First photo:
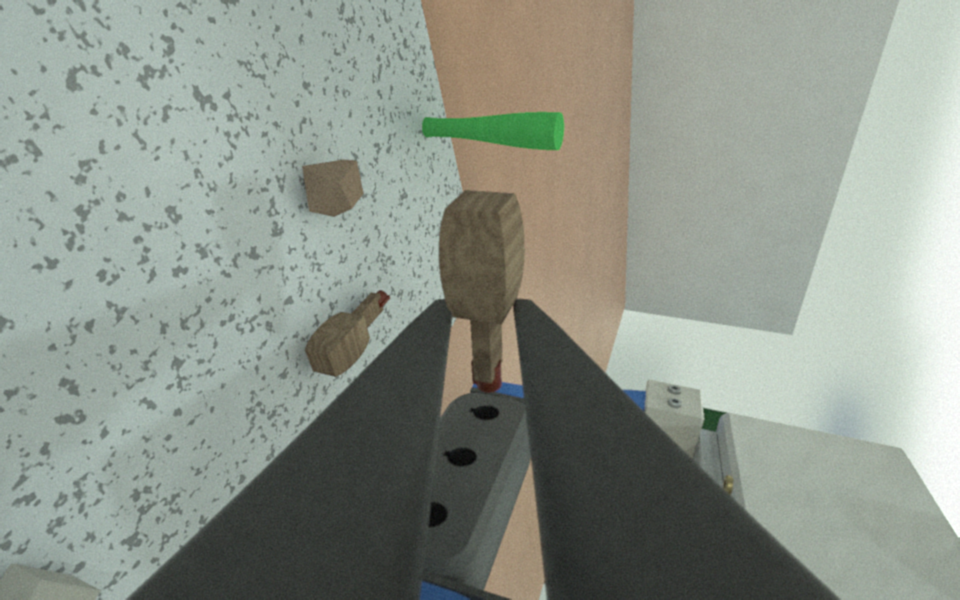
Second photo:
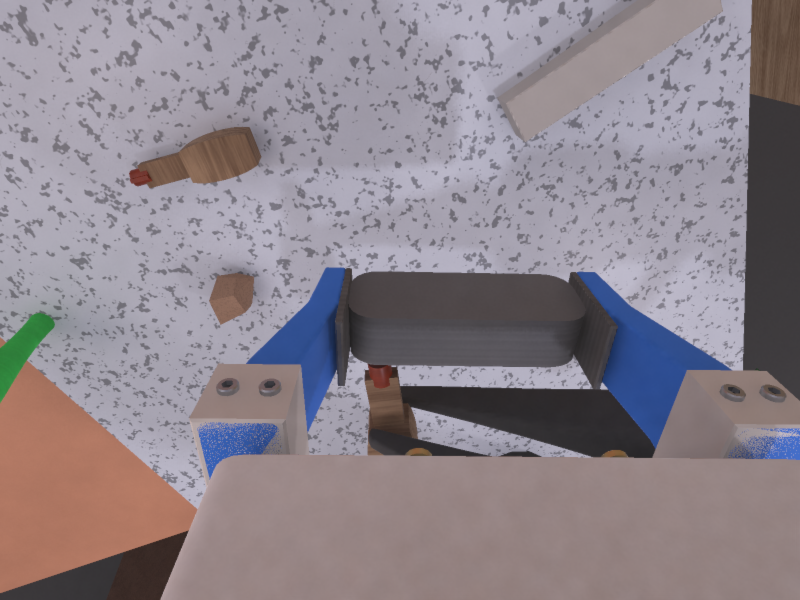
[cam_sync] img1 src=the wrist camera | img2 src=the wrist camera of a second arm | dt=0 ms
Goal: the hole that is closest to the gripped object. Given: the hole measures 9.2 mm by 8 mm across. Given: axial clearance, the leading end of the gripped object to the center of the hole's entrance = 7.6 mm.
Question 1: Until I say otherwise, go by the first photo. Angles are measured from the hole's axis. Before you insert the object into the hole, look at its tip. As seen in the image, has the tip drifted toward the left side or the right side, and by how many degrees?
The right side, 2 degrees
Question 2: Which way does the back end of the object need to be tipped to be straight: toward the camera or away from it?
The back end needs to be tipped away from the camera.
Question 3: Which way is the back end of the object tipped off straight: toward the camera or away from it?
The back end is tipped toward the camera.
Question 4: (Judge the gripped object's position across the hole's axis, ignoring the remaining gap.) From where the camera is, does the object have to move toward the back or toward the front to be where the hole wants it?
front
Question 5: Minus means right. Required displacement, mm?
0.9 mm
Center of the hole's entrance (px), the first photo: (486, 412)
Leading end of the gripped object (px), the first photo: (489, 385)
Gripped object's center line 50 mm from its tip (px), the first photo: (482, 229)
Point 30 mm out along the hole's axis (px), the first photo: (486, 320)
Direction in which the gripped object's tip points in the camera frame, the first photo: [0.04, 0.87, 0.49]
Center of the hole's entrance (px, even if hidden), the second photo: (389, 342)
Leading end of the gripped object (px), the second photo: (378, 361)
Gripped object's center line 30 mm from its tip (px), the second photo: (390, 425)
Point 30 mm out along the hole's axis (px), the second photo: (387, 410)
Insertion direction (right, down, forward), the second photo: [0.03, -0.84, -0.54]
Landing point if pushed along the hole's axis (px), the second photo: (378, 342)
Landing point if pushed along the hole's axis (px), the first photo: (489, 406)
